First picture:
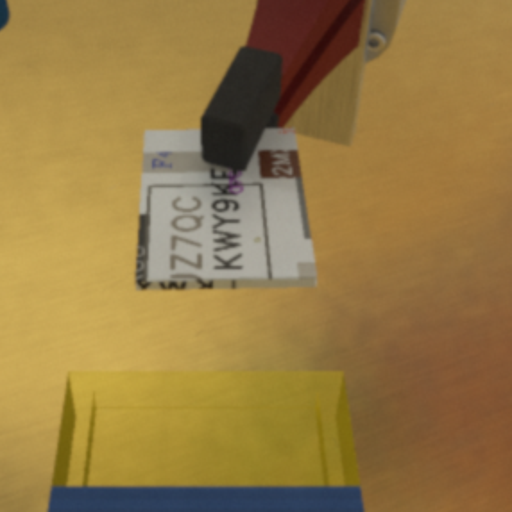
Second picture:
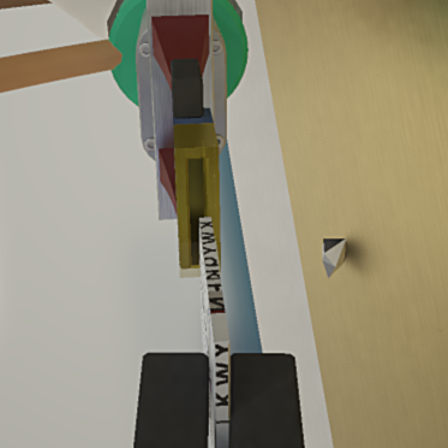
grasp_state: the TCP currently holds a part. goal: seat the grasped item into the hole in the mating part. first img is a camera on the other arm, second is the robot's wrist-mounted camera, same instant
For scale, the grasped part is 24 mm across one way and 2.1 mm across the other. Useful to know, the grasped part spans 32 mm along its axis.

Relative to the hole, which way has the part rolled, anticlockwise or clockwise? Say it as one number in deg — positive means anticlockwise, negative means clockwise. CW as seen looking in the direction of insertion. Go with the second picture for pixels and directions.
-1
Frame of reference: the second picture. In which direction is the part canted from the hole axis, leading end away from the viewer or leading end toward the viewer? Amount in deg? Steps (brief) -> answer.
Leading end at (205, 274)
30 mm back along its center line: (220, 404)
If it were straight, that would be at (220, 406)
The difference has a component of 2.4 px toward the viewer
At about 5.63 px/mm, that's 2.4 / 5.63 = 0.4 mm
Its rear end leans asin(0.4 / 30) = 1° that way, so its leading end points away from the viewer
Answer: 1 degree away
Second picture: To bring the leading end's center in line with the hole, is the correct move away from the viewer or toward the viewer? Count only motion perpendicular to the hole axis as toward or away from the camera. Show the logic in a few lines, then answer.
The second picture: leading end at (205, 274), hole at (198, 214)
The first picture: leading end at (226, 284), hole at (205, 394)
Let g be the gap along the axis, d the offset away from the second picture's camera, and s the offset to the right in the second picture
s ≈ 0.1 mm
In the second picture it looks 10.9 mm out along the axis: 0.5 g + 0.86 d = 10.9
In the first picture it looks 14.0 mm out along the axis: 0.83 g - 0.04 d - 0.56 s = 14.0
Solving: g = 17.1 mm, d = 2.8 mm
Answer: Toward
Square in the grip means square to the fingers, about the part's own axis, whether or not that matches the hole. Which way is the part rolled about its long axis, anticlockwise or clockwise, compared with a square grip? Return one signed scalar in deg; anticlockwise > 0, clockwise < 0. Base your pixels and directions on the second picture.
0
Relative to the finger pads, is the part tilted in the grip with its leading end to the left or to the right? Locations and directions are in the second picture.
Left
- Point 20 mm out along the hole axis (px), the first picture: (205, 266)
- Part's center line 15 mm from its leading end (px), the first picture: (222, 206)
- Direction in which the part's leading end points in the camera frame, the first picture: [0.01, 0.63, -0.78]
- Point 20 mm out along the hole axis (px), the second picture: (204, 271)
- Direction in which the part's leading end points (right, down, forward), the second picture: [-0.07, -0.31, 0.95]
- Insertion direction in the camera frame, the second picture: [-0.07, -0.32, 0.94]
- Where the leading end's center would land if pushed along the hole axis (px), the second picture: (200, 225)
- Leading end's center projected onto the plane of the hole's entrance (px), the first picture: (228, 396)
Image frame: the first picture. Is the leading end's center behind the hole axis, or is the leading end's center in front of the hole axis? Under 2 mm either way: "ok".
ok
